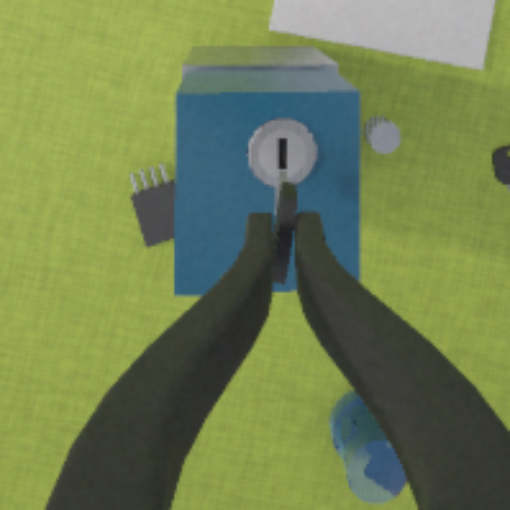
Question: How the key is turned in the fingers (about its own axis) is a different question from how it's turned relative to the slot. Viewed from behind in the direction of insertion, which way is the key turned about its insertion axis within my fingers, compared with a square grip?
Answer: Clockwise
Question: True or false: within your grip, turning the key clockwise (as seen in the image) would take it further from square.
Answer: True
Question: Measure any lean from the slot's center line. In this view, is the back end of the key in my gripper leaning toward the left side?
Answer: Yes
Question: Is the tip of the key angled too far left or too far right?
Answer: Too far right
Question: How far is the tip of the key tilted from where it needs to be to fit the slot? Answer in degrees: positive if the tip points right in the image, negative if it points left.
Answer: +4°
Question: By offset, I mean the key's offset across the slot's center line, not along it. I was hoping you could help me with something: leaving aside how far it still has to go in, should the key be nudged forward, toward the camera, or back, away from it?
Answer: forward
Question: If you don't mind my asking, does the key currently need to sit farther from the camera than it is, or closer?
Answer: closer
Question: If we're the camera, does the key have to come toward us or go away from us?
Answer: toward us
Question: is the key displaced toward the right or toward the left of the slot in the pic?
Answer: toward the left
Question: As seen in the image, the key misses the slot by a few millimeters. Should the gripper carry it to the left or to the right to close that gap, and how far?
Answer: To the right, 3 mm
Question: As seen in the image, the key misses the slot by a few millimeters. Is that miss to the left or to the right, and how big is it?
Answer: To the left, 3 mm
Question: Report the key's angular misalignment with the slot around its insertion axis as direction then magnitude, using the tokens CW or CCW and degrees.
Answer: CW 9
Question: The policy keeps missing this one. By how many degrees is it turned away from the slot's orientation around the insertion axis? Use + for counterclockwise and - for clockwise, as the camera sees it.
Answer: -9°
